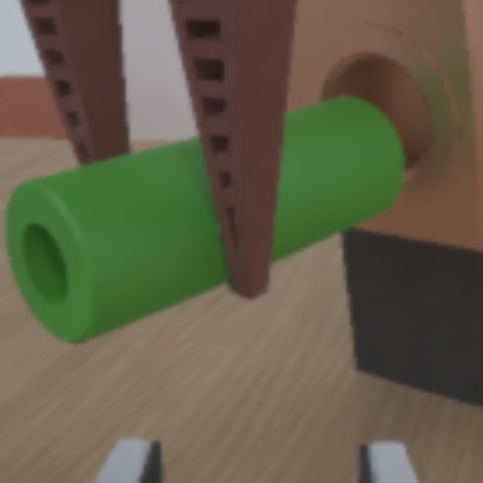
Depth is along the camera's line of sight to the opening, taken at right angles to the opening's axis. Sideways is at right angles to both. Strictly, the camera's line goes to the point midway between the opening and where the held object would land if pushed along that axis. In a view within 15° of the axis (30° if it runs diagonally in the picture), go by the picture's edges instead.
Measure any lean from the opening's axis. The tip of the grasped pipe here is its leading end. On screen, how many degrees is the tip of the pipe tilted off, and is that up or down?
4°, down

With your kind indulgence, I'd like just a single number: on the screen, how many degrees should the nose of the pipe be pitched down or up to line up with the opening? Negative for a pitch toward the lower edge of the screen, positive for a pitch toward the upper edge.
+4°

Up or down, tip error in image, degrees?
Down 4°

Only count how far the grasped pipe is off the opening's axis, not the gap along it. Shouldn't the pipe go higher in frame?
Yes

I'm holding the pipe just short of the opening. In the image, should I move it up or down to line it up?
up

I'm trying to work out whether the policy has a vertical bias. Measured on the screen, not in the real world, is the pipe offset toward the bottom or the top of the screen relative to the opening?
Bottom
